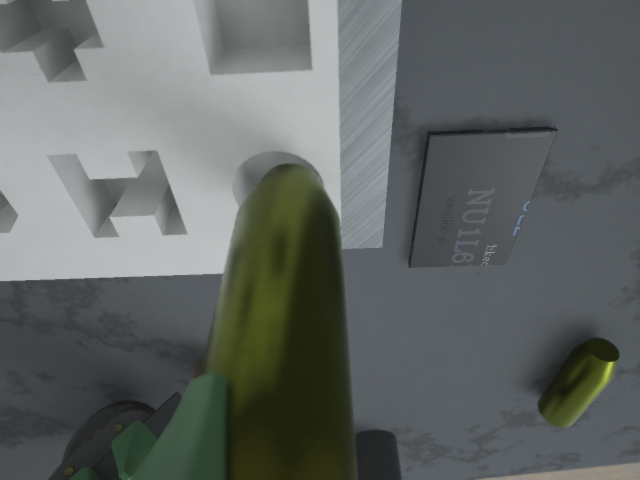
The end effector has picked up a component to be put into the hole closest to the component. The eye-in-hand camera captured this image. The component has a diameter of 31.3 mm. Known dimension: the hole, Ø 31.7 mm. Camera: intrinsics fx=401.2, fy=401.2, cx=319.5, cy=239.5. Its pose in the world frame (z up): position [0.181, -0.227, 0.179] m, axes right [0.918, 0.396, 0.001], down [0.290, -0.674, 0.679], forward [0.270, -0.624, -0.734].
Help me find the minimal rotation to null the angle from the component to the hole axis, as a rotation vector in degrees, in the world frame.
[0, 0, 0]
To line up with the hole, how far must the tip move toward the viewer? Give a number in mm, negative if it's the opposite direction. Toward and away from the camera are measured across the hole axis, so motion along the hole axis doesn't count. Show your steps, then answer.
Tip at (291, 190), hole at (278, 191)
Gap along the axis ≈ 2.9 mm
Pushed straight in, it lands at (291, 185)
Its miss has a component of 8.3 px toward the viewer
Scale that way ≈ 2.39 px/mm
Offset = 8.3 / 2.39 = 3.5 mm
Final answer: -3.5
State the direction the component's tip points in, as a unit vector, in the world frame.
[-0.01, 0.00, -1.00]
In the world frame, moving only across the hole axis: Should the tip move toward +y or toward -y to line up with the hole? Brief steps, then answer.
Move to the right ≈ -4.2 mm, along [0.97, 0.26, 0.00]
Move away from the viewer ≈ 3.5 mm, along [0.26, -0.97, 0.00]
y: -4.2 × 0.26 + 3.5 × -0.97 = -4.5 mm
Final answer: -y
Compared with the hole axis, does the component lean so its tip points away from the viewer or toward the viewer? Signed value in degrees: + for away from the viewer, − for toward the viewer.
0
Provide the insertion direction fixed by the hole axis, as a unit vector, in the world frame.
[0.00, 0.00, -1.00]
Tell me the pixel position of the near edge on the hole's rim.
(282, 151)
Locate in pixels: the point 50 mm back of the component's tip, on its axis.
(281, 311)
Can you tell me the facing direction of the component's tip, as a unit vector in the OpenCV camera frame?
[-0.01, -0.68, 0.73]
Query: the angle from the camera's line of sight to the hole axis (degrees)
36 degrees
